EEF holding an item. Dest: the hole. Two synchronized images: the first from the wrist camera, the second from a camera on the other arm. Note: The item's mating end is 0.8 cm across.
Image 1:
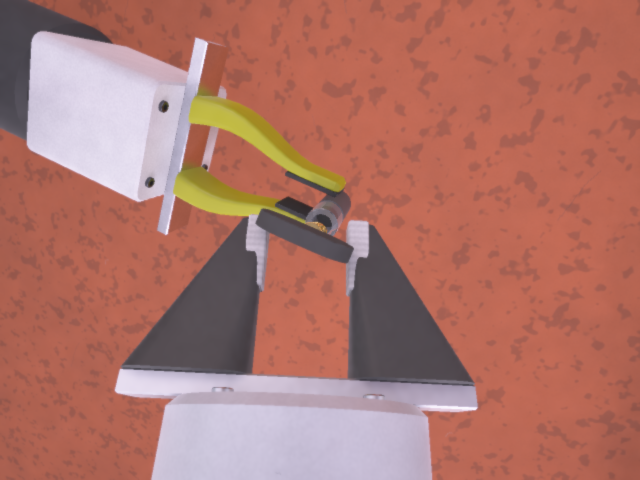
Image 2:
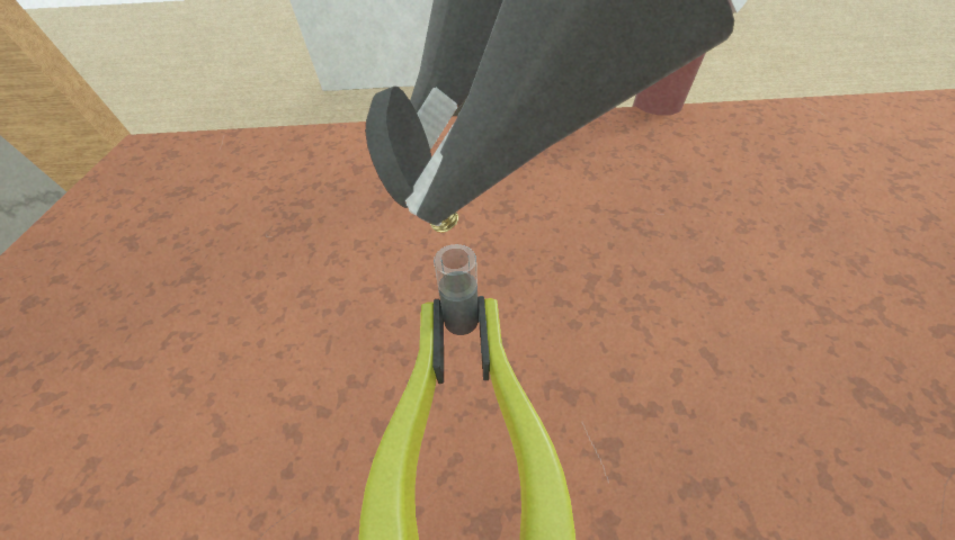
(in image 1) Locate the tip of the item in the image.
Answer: (316, 233)

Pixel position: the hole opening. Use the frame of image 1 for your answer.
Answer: (321, 224)

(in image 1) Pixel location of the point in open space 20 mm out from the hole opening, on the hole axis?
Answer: (308, 241)

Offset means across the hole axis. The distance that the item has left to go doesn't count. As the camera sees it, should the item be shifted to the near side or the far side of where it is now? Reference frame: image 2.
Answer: the near side

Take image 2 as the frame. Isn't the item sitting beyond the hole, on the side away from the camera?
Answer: Yes

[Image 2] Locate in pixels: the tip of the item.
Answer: (445, 222)

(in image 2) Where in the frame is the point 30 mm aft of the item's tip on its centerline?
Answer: (390, 125)

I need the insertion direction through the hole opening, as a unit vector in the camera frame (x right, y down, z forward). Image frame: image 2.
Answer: [0.02, 0.66, 0.75]

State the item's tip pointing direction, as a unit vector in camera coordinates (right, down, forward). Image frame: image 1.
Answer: [0.13, -0.04, 0.99]

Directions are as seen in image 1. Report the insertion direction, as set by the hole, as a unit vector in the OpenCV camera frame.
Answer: [0.23, -0.33, 0.92]

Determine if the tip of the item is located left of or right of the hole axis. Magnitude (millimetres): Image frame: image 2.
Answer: left, 1.5 mm

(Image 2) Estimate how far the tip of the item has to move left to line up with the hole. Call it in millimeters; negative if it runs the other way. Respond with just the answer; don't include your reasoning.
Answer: -1.5

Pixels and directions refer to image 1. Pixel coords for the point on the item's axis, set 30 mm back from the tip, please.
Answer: (301, 235)

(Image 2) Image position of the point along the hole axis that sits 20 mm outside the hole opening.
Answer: (449, 205)

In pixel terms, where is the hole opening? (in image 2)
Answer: (455, 258)

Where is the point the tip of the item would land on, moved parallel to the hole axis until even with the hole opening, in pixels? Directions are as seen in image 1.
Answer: (324, 222)

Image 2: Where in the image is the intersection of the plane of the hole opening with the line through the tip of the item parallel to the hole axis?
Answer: (449, 256)

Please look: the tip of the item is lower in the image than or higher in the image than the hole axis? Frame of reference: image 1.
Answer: higher
